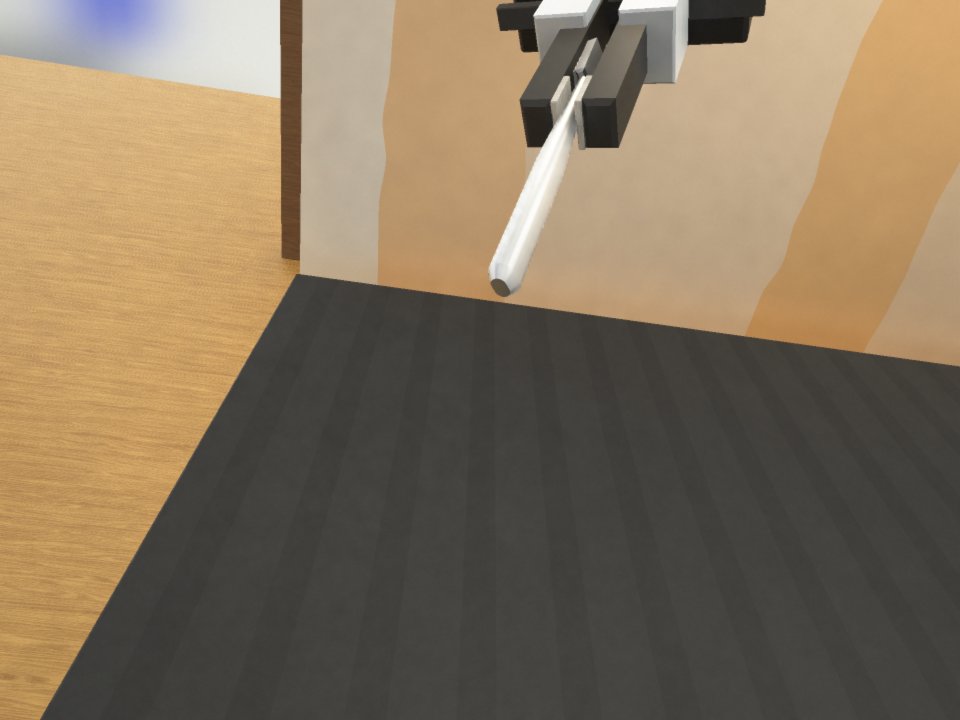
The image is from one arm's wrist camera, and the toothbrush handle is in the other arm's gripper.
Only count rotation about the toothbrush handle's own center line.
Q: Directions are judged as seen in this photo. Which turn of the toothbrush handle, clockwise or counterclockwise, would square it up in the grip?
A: clockwise
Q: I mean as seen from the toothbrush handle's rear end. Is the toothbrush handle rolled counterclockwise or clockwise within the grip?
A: clockwise
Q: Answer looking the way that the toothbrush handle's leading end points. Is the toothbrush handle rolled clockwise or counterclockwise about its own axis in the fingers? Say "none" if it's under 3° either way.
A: clockwise
